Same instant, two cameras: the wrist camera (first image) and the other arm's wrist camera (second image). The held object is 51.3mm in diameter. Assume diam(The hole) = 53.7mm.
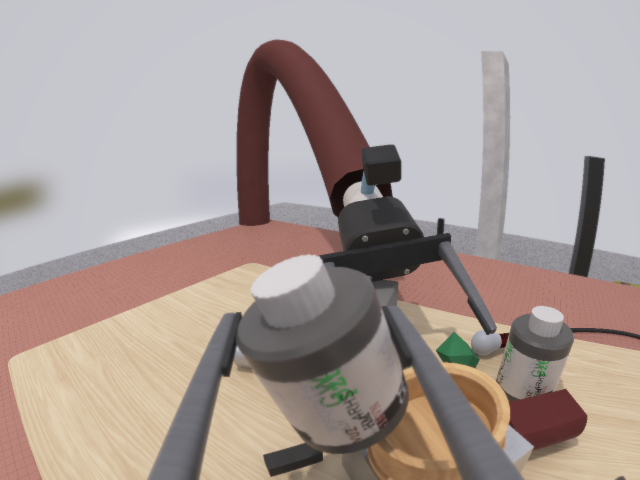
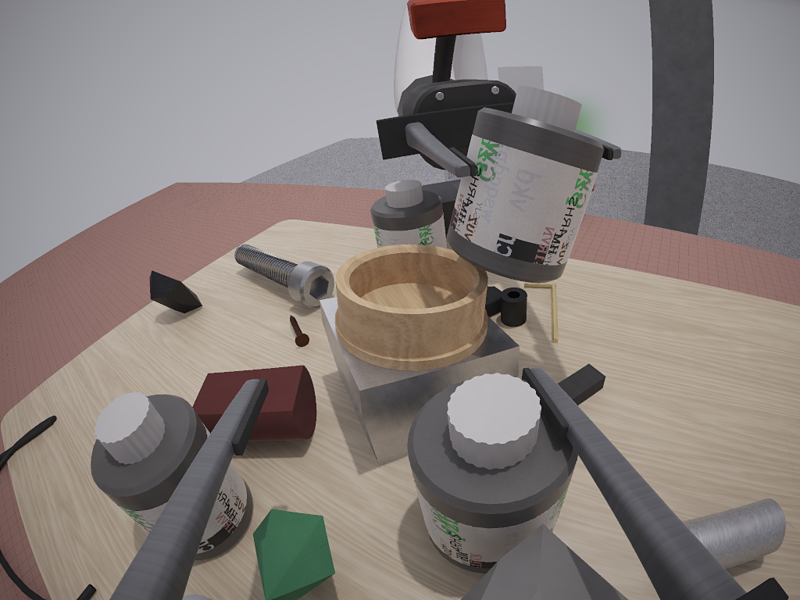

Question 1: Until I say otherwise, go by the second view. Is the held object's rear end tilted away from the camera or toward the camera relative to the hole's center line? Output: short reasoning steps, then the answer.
If it were straight, the held object would be seen about 67° from end-on
It's seen about 72° from end-on
Its rear end leans 72 - 67 = 5° away from the camera, so its leading end points toward the camera
=> Away
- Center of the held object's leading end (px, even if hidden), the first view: (351, 406)
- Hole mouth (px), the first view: (439, 409)
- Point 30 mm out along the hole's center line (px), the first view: (443, 360)
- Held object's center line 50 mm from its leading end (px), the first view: (307, 320)
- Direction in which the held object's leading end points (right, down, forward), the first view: [0.36, 0.87, 0.34]
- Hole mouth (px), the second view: (411, 273)
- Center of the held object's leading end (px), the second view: (504, 256)
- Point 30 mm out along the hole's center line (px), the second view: (412, 205)
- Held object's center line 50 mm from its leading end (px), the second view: (538, 141)
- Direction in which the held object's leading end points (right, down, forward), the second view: [-0.20, 0.87, 0.44]
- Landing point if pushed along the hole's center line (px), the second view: (501, 275)
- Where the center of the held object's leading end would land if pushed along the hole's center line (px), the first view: (353, 418)
